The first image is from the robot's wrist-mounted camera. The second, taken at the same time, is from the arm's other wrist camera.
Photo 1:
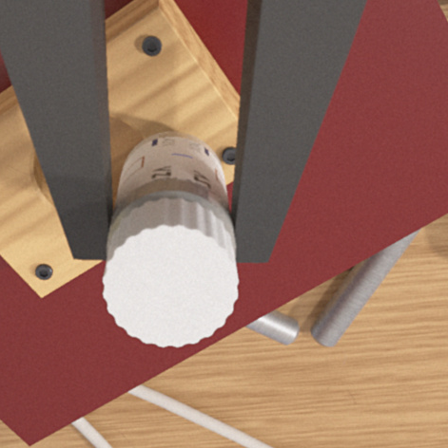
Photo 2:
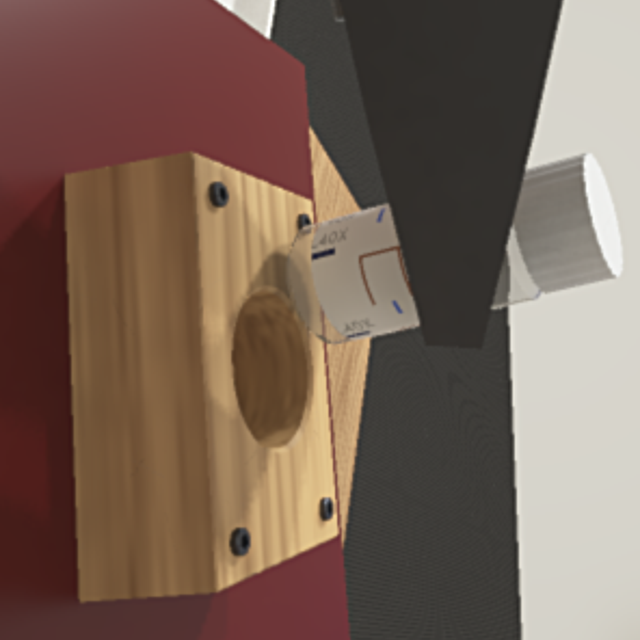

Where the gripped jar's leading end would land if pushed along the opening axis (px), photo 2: x=297, y=289
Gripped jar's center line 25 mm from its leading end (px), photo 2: x=443, y=254
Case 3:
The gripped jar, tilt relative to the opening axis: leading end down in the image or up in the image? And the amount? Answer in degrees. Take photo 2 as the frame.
5 degrees down
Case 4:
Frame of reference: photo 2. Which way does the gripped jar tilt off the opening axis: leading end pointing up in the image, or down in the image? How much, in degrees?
5 degrees down
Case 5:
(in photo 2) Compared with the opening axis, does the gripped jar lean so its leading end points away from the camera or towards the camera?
Away
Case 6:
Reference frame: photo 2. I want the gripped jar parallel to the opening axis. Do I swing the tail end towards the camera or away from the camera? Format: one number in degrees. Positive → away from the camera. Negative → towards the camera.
6
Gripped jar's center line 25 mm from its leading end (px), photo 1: x=172, y=220
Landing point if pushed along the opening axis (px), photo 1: x=172, y=171
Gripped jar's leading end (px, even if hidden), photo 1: x=172, y=178
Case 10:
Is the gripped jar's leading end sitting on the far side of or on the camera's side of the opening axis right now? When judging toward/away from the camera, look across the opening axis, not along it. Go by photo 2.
Far side
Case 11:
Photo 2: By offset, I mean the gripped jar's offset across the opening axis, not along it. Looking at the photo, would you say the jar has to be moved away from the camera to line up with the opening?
No
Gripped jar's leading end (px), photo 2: x=314, y=287
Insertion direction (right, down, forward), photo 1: [-0.05, -0.49, 0.87]
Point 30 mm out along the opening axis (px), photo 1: x=78, y=241
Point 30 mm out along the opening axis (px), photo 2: x=451, y=346
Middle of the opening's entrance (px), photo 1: x=93, y=171
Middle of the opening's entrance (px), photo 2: x=276, y=368
